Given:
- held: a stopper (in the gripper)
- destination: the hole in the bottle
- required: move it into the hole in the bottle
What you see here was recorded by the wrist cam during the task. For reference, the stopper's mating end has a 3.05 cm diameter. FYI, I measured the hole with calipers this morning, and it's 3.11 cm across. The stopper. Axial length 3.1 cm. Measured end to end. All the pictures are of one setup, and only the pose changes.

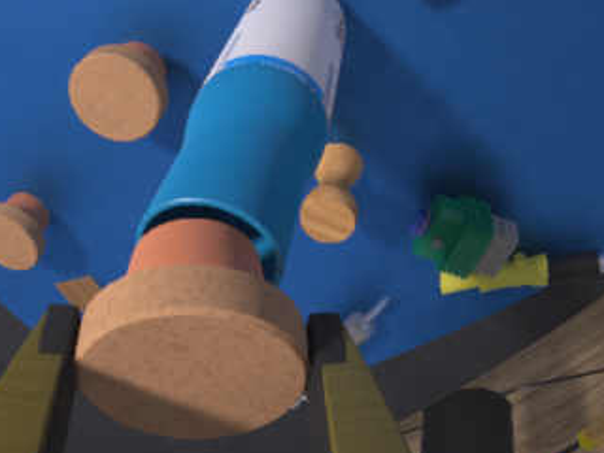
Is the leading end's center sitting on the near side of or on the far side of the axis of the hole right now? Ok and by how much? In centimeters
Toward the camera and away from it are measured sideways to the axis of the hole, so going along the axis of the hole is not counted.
0.1 cm to the near side

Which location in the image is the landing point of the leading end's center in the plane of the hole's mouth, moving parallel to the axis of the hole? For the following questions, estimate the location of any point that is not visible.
(200, 253)

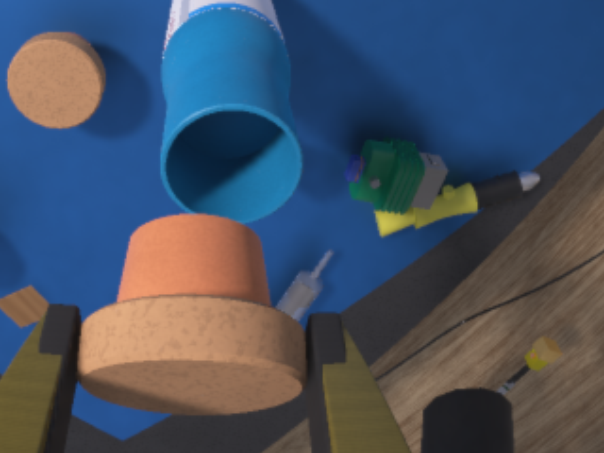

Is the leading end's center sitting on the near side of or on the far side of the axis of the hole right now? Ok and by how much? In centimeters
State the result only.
0.5 cm to the far side

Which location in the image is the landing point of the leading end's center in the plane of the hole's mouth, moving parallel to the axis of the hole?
(197, 185)

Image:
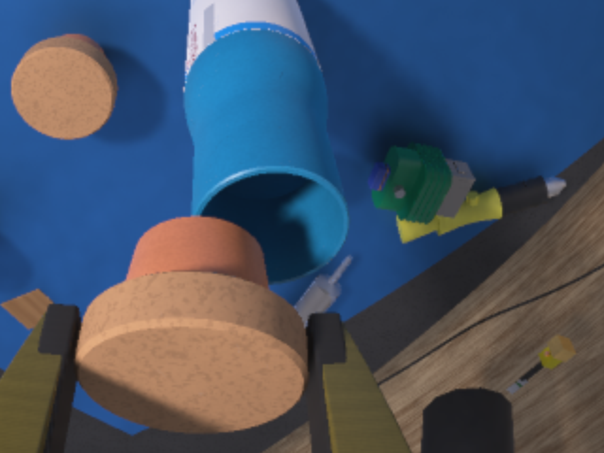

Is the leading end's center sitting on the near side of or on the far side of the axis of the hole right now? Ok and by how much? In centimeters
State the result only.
0.5 cm to the far side

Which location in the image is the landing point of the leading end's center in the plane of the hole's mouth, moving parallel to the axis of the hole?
(199, 252)

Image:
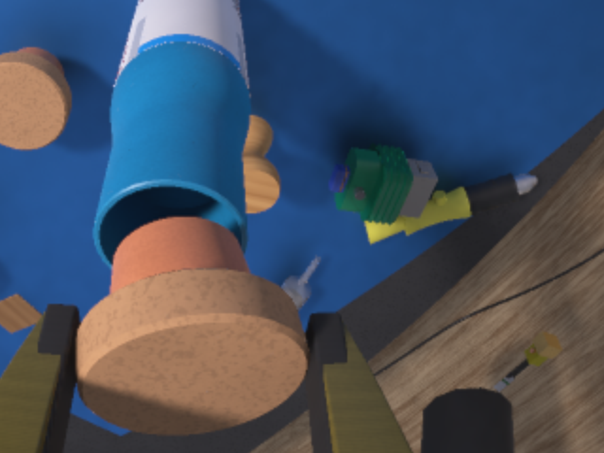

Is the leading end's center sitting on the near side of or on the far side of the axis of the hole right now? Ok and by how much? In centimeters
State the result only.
0.1 cm to the far side

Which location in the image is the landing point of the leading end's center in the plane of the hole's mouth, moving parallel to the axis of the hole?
(178, 247)

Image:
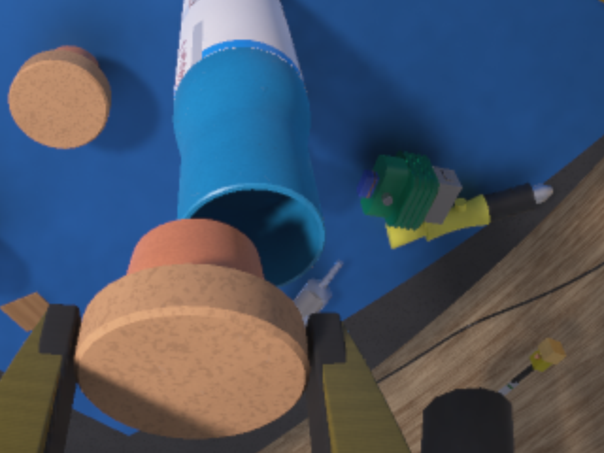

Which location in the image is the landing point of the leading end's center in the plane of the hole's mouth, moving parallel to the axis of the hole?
(196, 244)

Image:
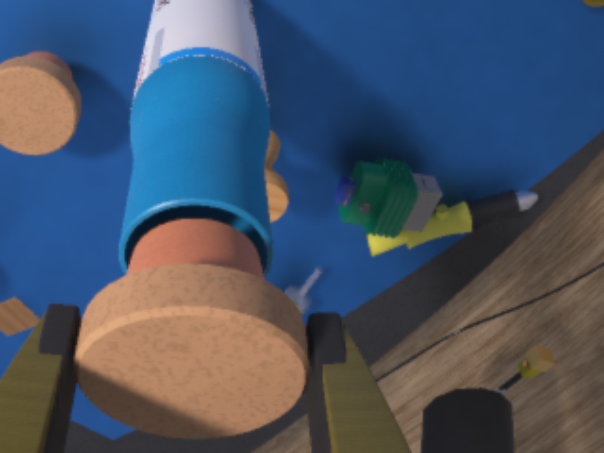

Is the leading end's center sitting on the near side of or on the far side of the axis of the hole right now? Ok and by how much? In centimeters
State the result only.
0.0 cm

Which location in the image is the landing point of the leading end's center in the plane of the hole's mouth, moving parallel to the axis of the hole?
(195, 259)

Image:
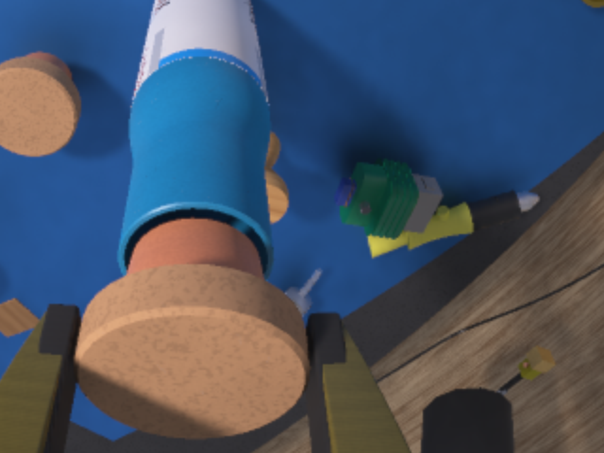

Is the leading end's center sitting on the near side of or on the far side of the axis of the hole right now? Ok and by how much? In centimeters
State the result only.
0.0 cm

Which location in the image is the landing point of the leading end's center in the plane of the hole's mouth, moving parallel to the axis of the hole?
(195, 263)

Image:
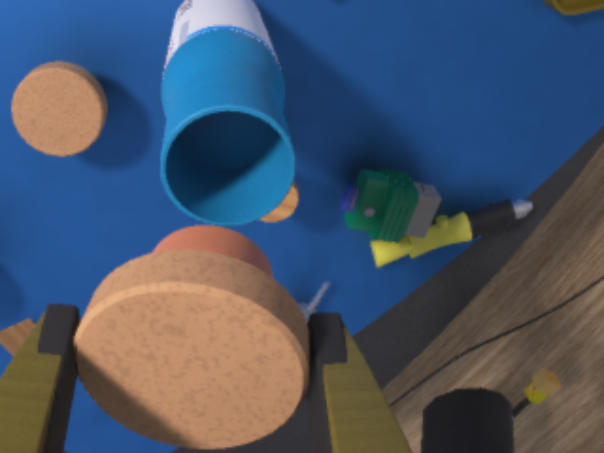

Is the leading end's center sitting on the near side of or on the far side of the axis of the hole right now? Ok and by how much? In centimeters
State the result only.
1.2 cm to the far side

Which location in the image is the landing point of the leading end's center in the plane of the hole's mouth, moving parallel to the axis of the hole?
(209, 212)
